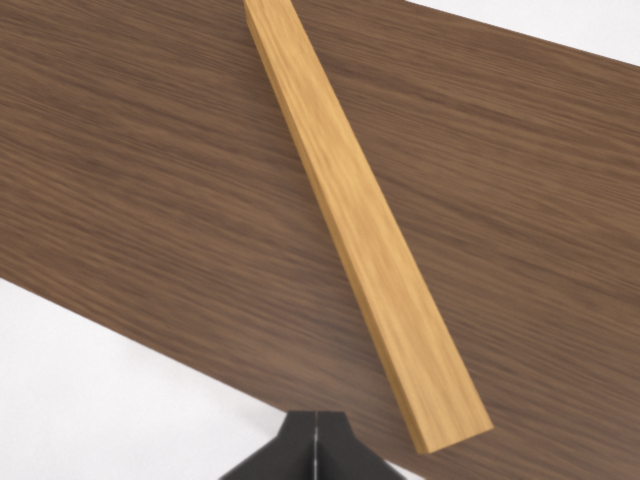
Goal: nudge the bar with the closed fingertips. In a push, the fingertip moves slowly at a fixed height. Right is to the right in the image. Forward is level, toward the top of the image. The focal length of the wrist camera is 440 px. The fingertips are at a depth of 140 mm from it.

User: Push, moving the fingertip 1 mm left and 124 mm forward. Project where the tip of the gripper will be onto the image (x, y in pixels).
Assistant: (314, 136)

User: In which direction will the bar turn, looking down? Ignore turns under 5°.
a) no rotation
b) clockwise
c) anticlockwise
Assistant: a

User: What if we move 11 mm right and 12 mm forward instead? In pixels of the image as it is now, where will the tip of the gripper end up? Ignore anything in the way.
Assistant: (350, 404)
